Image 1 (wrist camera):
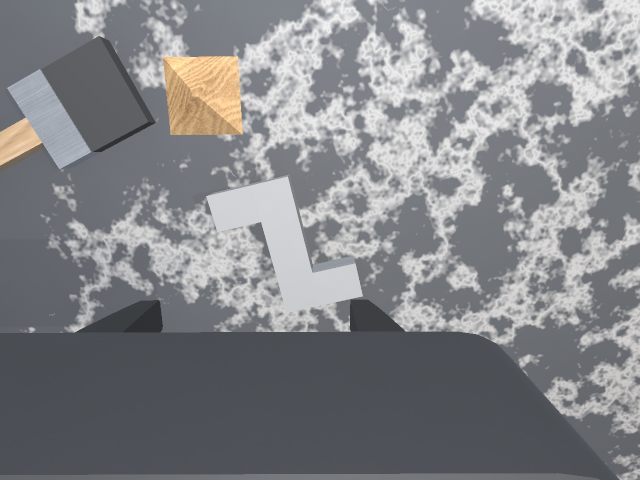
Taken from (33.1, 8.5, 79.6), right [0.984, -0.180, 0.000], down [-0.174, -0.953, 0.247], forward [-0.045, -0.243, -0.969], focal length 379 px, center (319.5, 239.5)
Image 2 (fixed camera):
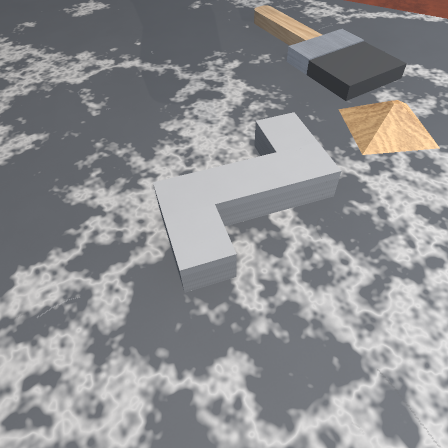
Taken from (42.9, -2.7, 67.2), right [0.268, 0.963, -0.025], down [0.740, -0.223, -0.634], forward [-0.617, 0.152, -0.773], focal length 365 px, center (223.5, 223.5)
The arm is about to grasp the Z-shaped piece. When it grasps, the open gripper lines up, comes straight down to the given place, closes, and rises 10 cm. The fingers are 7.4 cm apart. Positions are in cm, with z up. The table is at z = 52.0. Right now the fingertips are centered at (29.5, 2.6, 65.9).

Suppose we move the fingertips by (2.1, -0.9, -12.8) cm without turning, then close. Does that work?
Yes.
